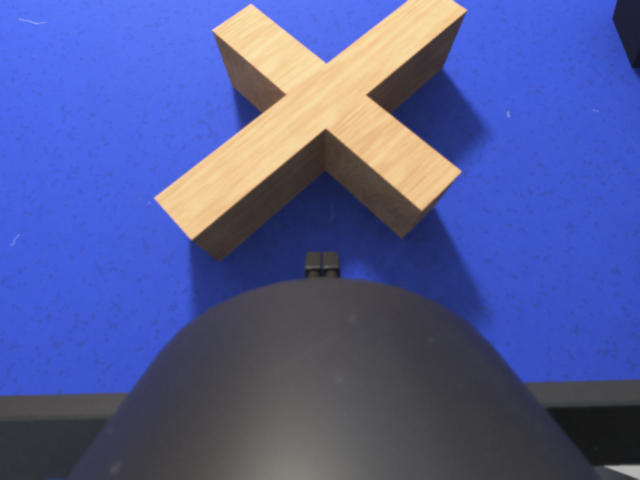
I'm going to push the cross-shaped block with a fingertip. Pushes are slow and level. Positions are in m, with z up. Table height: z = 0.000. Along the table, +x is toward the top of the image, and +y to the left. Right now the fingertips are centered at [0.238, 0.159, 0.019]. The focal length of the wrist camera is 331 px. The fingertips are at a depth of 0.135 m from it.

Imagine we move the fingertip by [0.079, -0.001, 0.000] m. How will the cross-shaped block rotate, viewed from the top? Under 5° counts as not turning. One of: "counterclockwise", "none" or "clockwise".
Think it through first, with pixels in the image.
The push goes from [322, 270] to [324, 110].
In the image, it goes mostly up.
The center of mass is at [326, 120].
The push's line passes through the center of mass.
Pushing up, through the center of mass, slides it with almost no turn.
Answer: none
